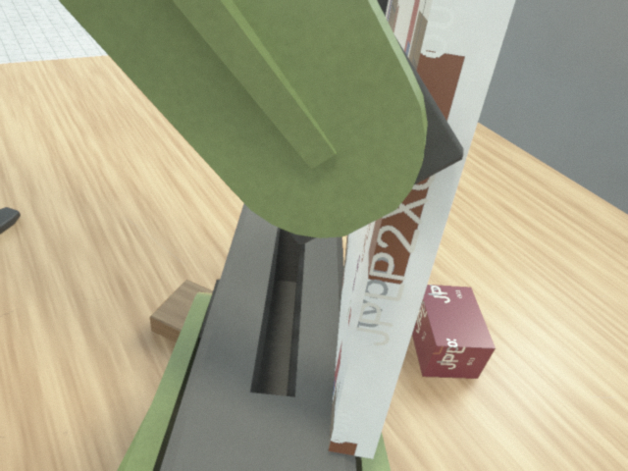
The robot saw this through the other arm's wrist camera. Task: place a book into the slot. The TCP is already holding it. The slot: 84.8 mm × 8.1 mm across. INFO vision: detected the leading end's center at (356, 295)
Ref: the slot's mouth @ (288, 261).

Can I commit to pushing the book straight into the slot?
No. Turn the book 4.7 degrees anticlockwise, as seen from its rear end. Shift the book 17.7 mm to the left and 10.3 mm away from the viewer. Then push it straight in.
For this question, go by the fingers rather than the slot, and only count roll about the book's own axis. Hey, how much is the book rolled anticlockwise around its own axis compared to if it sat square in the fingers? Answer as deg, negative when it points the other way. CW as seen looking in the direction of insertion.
8.6
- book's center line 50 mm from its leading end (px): (405, 77)
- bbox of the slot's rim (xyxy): [249, 186, 309, 397]
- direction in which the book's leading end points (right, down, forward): [-0.13, 0.85, 0.51]
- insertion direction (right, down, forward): [-0.13, 0.85, 0.51]
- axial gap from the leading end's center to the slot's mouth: 0.7 mm
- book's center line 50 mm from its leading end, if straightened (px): (405, 77)
